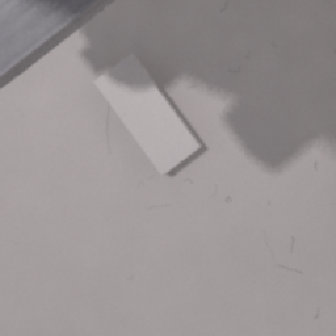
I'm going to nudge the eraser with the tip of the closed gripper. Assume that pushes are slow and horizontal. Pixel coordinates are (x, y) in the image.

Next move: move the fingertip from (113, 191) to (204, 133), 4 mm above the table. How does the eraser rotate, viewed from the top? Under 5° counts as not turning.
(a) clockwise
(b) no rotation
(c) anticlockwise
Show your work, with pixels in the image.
In the image, it goes mostly right.
The center of mass is at (148, 114).
The push's line passes below the center of mass.
Pushing right, below the center of mass, turns it counterclockwise.
Answer: c
